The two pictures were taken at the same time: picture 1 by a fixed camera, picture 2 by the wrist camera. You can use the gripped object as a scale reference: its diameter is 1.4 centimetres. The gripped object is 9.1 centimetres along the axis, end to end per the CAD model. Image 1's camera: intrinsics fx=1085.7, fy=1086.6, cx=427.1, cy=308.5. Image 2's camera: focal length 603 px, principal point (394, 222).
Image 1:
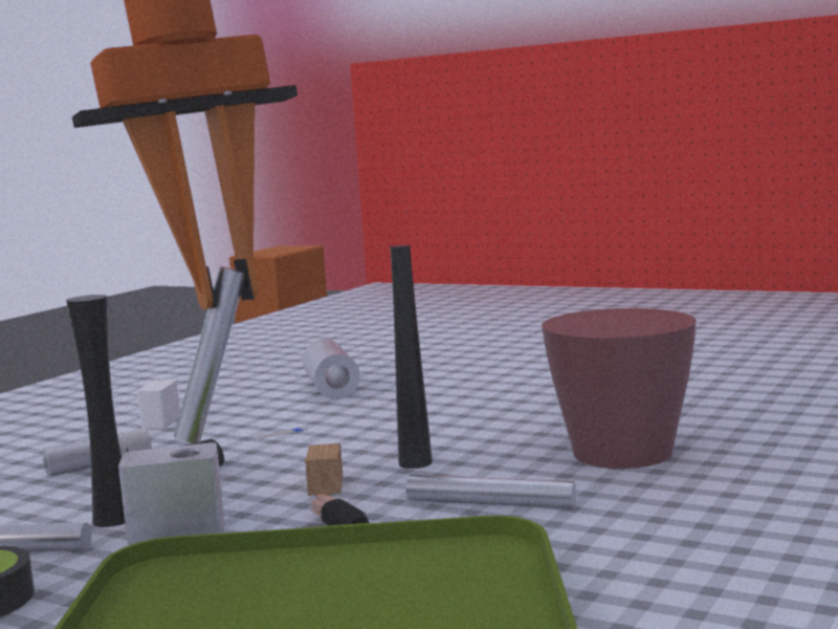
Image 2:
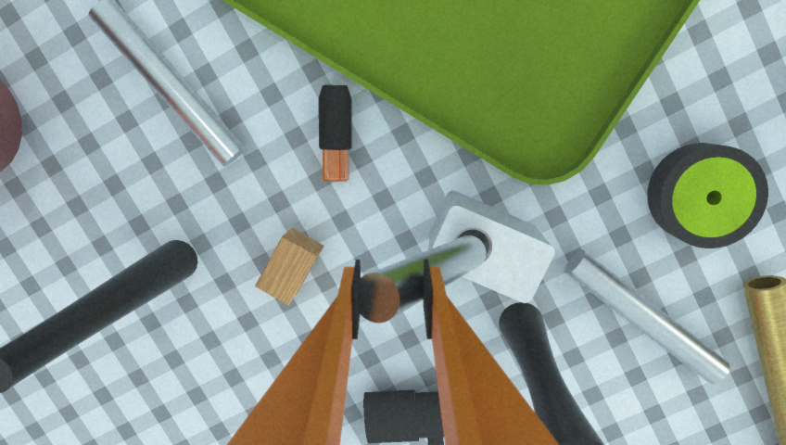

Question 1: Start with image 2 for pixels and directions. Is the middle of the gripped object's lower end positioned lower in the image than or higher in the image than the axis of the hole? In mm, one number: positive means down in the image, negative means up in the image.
0.7

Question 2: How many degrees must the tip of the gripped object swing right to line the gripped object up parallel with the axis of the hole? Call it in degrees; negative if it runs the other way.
-19.7

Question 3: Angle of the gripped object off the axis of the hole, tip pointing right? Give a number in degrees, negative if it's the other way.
19.7

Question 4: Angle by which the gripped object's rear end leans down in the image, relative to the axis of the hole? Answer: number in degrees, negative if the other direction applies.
-5.2

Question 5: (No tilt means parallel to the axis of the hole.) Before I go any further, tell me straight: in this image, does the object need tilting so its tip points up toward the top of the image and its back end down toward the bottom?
Yes
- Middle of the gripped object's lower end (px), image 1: (187, 438)
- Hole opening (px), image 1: (185, 452)
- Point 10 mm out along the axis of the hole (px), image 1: (183, 434)
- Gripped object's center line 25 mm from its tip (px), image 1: (199, 392)
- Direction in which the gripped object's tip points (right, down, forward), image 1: [-0.27, 0.96, 0.07]
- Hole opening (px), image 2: (472, 246)
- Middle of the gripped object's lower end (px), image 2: (469, 252)
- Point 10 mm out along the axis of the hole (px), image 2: (474, 252)
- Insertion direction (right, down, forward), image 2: [0.06, -0.20, 0.98]
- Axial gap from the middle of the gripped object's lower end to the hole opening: 7.2 mm
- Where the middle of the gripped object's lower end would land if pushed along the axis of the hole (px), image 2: (468, 248)
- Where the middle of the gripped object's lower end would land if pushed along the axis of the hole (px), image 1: (188, 451)

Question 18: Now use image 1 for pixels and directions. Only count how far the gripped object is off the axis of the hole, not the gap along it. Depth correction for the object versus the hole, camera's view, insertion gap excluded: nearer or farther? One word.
nearer
